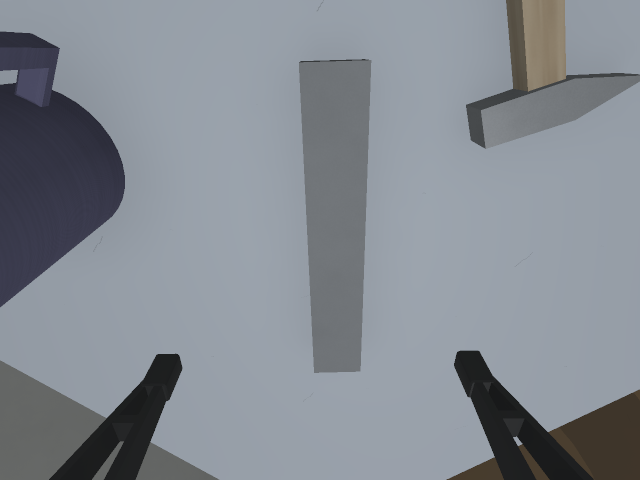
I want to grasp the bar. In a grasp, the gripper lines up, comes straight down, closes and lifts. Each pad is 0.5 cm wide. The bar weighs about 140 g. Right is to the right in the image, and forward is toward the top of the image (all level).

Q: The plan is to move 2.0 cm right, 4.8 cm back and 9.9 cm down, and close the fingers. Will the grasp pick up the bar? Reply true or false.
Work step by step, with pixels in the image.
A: Open fingertips: (273, 300) and (422, 298)
Their height above the table: 0.9 cm
Way in: clear.
The fingers overlap it by 1.5 cm from their tips.
Width at the pads: 3.3 cm
Once gripped, the pads press on it about 5° from head-on.
Weight: about 140 g
Center of mass: (335, 241), 4.6 cm horizontally from the middle of where it's gripped
The pads can hold that.
Answer: true

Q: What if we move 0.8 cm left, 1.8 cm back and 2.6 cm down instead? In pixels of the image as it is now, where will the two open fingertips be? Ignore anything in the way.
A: (189, 347) and (411, 345)

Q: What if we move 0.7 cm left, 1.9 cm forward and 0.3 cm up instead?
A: (148, 326) and (448, 323)

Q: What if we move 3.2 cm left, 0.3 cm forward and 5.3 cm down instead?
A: (150, 275) and (354, 273)

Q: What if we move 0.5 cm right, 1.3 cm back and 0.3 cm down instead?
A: (203, 378) and (459, 376)

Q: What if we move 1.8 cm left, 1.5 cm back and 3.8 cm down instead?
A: (174, 325) and (384, 323)

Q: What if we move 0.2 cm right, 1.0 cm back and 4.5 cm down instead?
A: (219, 306) and (424, 304)

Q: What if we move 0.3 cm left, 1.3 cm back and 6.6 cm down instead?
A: (220, 286) and (404, 285)
